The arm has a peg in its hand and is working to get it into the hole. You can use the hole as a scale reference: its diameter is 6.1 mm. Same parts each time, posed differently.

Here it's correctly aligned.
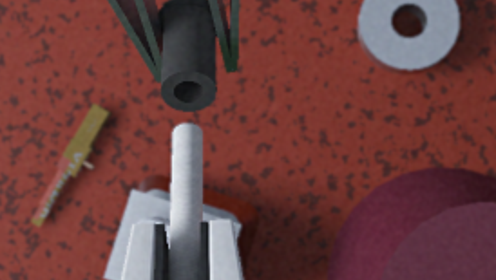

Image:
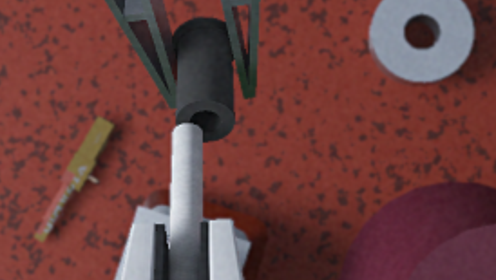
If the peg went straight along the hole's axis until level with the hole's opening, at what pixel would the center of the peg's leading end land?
(188, 130)

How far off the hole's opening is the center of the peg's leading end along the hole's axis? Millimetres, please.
0.2 mm

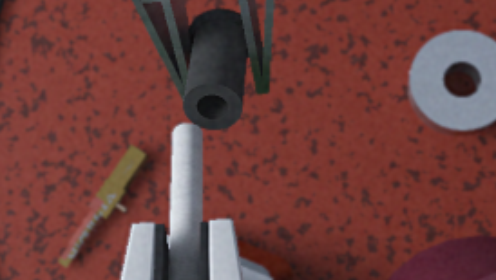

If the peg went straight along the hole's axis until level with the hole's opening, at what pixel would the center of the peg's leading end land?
(188, 128)

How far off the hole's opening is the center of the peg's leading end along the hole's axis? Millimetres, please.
0.8 mm
